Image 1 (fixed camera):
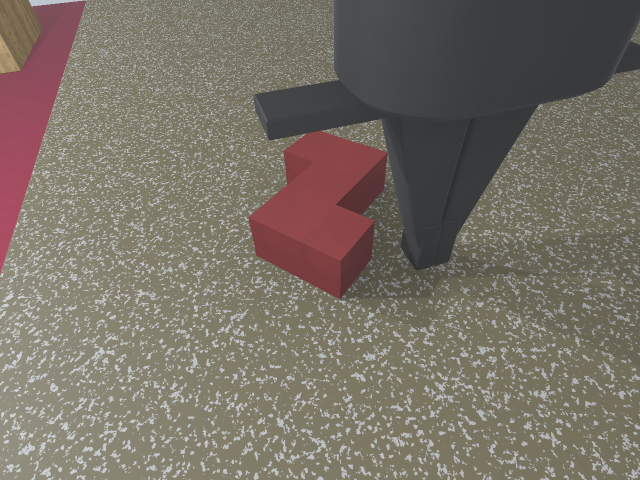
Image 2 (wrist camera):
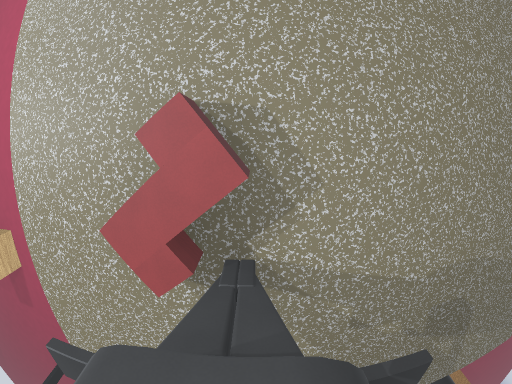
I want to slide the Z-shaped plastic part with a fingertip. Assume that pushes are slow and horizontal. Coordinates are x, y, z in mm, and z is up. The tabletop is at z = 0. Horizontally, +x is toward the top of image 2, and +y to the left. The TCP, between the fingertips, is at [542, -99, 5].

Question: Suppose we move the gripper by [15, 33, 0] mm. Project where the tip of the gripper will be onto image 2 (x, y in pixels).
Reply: [181, 247]

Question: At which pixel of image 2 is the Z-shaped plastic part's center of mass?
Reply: [171, 201]

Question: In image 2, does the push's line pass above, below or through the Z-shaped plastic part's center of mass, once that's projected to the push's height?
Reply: Below it

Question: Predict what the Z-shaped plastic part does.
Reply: It slides, and turns clockwise by about 20° (seen from above).
